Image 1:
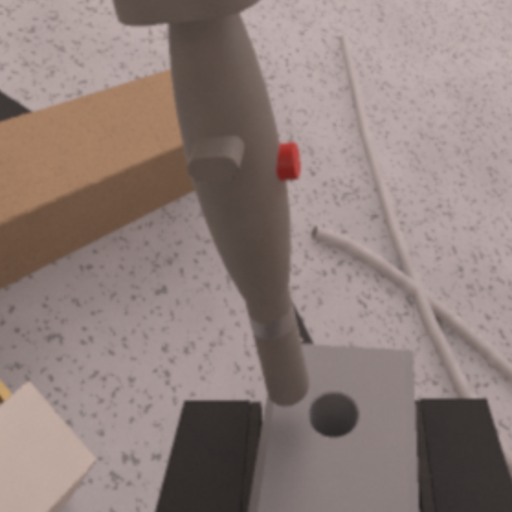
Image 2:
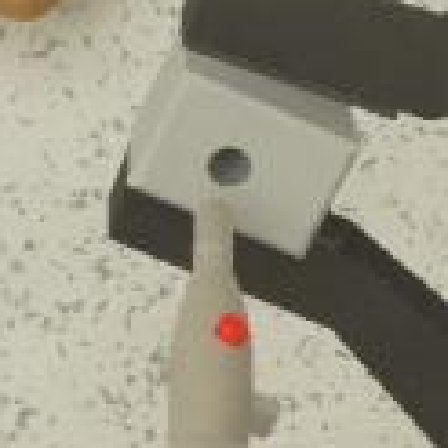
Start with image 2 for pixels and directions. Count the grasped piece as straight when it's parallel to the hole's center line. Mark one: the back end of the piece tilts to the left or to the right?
left
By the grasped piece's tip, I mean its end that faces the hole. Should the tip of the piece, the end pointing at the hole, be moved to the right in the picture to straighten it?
No
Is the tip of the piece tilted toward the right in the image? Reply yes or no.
yes
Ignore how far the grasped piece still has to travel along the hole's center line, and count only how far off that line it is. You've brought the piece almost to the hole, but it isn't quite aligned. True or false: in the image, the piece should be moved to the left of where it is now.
False
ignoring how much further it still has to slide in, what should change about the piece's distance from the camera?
make it closer
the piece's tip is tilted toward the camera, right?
yes
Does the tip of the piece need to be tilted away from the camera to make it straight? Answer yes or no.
yes
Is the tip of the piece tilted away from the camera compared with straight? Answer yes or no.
no
